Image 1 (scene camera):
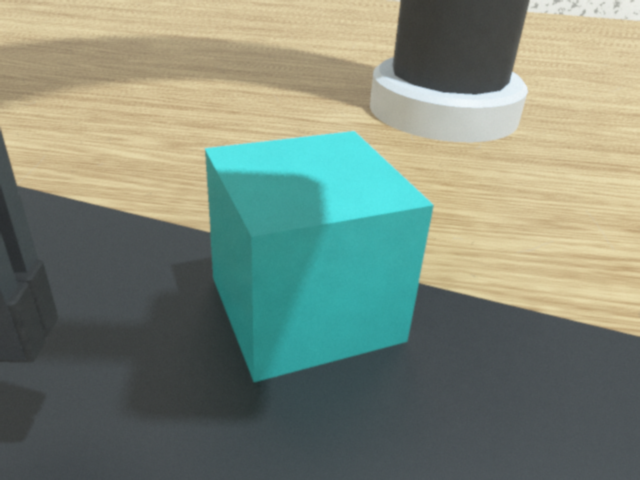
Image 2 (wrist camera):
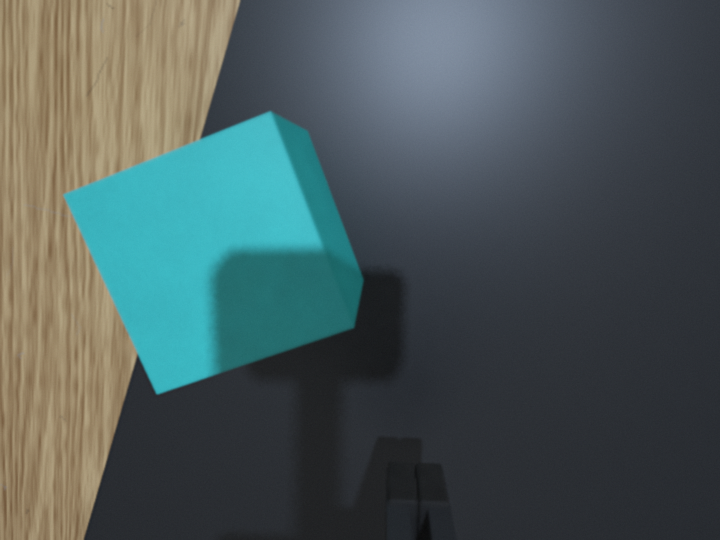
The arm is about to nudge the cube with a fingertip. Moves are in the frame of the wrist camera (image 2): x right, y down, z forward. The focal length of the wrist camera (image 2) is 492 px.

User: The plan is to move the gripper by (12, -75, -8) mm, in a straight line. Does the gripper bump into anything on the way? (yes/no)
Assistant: no
